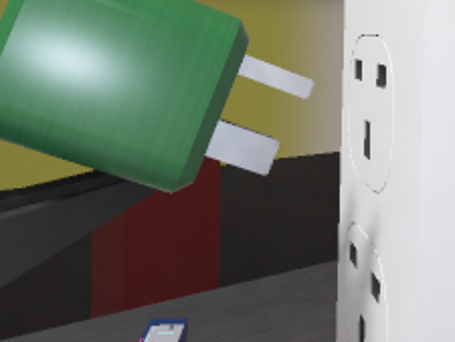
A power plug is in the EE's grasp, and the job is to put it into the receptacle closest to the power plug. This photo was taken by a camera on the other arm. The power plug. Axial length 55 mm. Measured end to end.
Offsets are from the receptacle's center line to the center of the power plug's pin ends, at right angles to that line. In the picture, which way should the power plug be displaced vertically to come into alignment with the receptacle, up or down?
Up

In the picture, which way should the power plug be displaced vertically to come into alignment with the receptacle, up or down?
Up

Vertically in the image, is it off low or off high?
Low

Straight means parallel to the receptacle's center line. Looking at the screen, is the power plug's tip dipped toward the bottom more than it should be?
Yes

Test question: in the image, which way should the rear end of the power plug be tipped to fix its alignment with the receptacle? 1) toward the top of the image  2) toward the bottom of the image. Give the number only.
2

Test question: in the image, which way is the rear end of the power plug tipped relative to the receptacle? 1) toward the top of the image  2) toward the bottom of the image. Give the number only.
1

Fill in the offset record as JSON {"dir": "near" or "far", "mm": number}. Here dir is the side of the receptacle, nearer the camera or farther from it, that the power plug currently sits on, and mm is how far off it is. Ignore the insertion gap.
{"dir": "near", "mm": 14}

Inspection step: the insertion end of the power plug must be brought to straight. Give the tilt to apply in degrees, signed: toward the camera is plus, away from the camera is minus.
2.8°

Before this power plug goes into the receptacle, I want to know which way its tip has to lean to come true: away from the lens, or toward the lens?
Toward the lens

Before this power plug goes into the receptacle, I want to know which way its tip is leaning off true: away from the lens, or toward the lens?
Away from the lens
